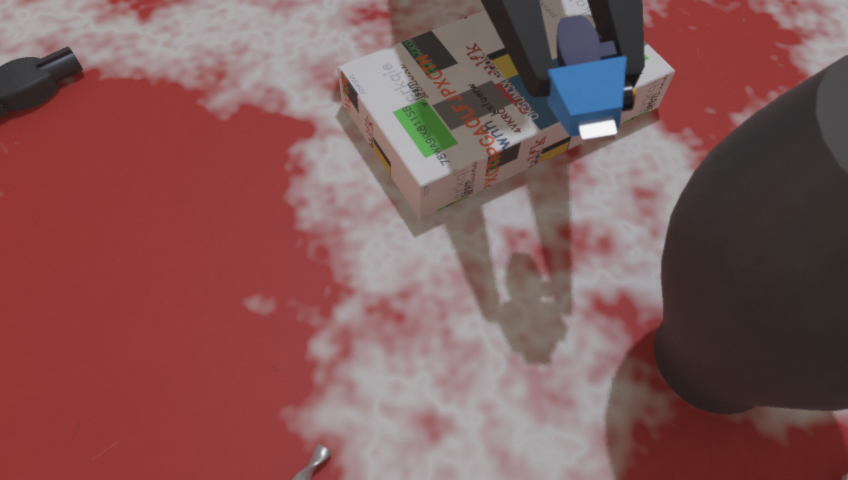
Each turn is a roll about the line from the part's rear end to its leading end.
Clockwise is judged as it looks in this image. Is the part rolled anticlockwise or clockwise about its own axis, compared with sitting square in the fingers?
Anticlockwise

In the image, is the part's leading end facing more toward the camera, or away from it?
Toward

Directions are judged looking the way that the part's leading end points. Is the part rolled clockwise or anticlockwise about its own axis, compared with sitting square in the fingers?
Clockwise
